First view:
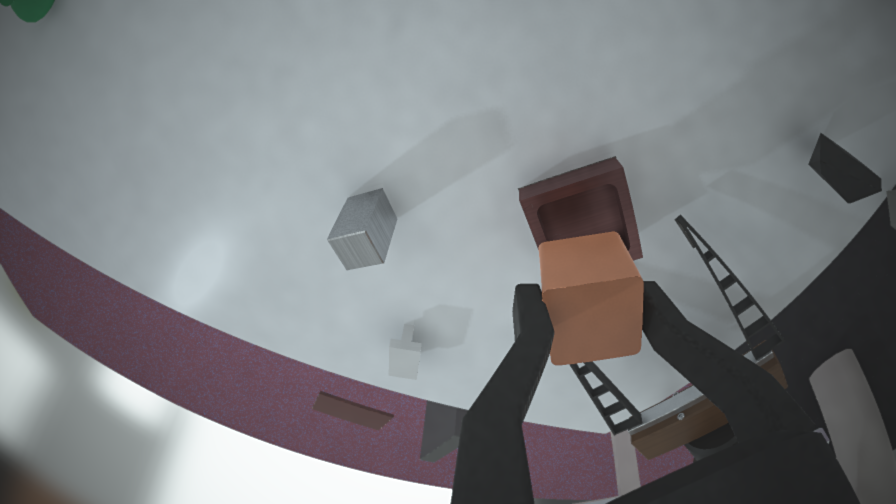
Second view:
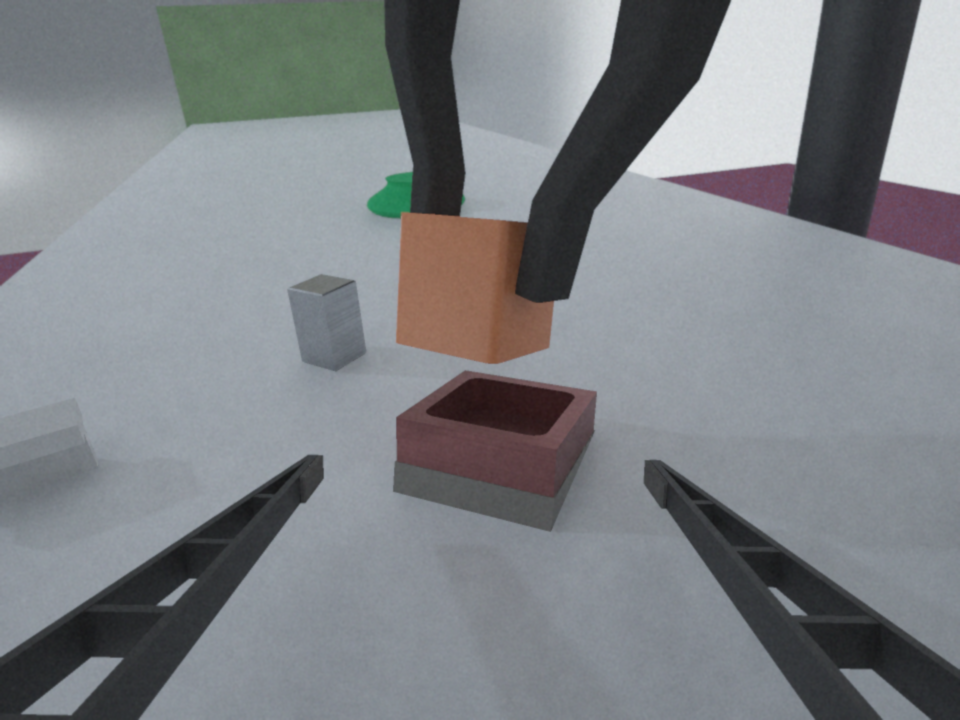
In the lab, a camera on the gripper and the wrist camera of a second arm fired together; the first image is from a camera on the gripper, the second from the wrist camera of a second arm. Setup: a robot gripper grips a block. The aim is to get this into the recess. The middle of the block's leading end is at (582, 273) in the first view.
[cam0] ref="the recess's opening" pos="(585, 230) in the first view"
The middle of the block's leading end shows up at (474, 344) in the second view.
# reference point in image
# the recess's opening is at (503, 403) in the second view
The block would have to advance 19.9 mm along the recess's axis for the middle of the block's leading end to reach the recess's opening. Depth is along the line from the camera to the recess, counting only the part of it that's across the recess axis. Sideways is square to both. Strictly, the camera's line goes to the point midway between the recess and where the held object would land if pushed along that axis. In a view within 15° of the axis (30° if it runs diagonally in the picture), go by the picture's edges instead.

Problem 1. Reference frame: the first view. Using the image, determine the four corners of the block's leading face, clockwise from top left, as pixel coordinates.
(537, 243), (619, 230), (621, 300), (547, 311)
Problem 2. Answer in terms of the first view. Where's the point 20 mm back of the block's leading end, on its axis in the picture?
(589, 299)
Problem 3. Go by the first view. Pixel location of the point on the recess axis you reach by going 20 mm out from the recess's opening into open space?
(593, 253)
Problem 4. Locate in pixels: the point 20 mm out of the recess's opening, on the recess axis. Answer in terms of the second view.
(505, 341)
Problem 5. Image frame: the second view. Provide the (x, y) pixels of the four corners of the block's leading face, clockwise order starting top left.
(391, 342), (459, 329), (552, 347), (494, 365)
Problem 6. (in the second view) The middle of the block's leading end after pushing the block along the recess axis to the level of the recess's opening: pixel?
(473, 408)
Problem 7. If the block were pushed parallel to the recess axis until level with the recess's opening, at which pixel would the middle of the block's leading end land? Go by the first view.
(576, 248)
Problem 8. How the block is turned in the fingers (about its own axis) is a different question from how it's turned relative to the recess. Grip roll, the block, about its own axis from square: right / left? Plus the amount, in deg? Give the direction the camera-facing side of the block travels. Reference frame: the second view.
right, 15°
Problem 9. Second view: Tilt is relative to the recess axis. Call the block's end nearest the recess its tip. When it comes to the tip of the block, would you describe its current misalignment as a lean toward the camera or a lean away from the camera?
Toward
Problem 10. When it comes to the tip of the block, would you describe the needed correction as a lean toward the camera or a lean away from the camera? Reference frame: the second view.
Away
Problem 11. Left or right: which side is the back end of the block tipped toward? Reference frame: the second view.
Right
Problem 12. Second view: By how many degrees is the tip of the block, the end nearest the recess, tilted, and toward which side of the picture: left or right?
3° to the left
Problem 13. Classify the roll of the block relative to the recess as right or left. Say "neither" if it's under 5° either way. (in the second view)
left
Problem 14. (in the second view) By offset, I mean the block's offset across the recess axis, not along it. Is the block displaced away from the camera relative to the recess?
No
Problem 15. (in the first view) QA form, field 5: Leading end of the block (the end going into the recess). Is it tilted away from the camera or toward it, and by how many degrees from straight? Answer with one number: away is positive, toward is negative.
5°
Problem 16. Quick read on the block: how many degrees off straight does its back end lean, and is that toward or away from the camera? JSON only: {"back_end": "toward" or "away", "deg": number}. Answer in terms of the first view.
{"back_end": "toward", "deg": 5}
